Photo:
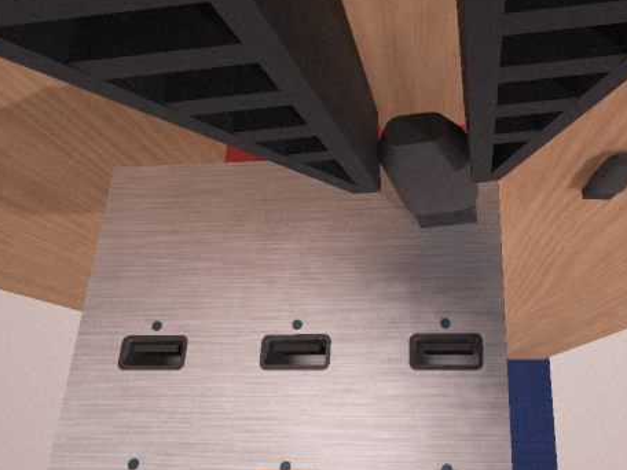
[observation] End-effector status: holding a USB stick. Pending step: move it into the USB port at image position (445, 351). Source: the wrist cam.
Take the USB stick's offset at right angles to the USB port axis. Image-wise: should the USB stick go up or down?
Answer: Down

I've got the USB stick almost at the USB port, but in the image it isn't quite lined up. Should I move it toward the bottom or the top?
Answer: bottom

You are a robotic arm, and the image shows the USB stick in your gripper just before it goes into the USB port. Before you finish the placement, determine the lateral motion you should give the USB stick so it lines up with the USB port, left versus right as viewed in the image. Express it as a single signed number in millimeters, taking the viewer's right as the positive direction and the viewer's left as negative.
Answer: -1.0 mm

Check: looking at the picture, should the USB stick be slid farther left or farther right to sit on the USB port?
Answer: Farther left

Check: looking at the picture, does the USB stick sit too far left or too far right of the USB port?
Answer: Too far right

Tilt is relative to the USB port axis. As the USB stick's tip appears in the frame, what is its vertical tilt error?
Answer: Tip tilted down

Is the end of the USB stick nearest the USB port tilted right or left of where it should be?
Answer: right

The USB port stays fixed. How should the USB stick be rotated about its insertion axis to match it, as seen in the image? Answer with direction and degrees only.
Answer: clockwise 4 degrees
